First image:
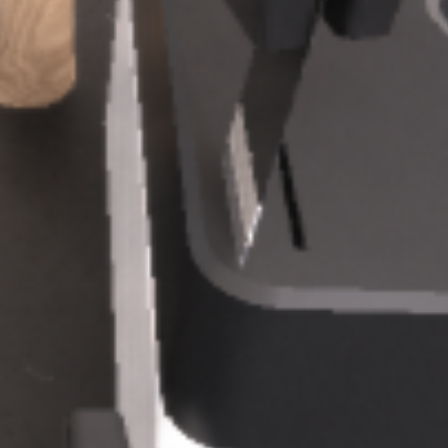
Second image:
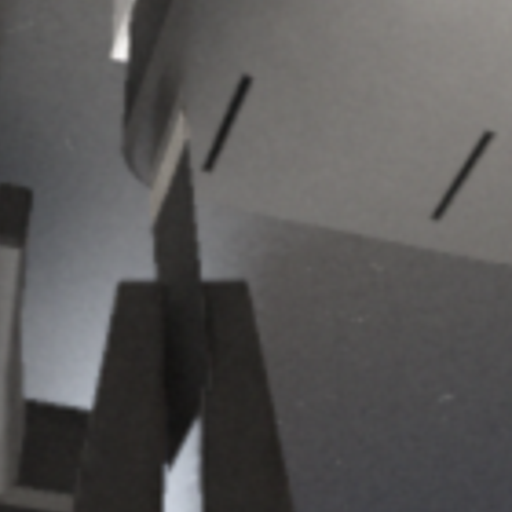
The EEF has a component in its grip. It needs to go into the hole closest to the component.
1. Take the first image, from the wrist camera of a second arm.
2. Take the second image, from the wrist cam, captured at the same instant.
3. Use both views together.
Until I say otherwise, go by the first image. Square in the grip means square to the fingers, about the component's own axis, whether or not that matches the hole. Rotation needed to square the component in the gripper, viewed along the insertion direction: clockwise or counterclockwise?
Counterclockwise
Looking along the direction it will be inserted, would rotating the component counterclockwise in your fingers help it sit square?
Yes
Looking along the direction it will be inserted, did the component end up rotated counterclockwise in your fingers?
No
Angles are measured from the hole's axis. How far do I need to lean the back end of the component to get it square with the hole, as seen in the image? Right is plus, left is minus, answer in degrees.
-4°
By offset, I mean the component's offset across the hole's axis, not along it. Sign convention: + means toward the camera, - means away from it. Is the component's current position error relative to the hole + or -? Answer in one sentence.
The error is +.
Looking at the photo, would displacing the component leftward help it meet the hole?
No
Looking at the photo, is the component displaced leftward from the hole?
Yes
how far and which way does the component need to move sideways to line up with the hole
7 mm right
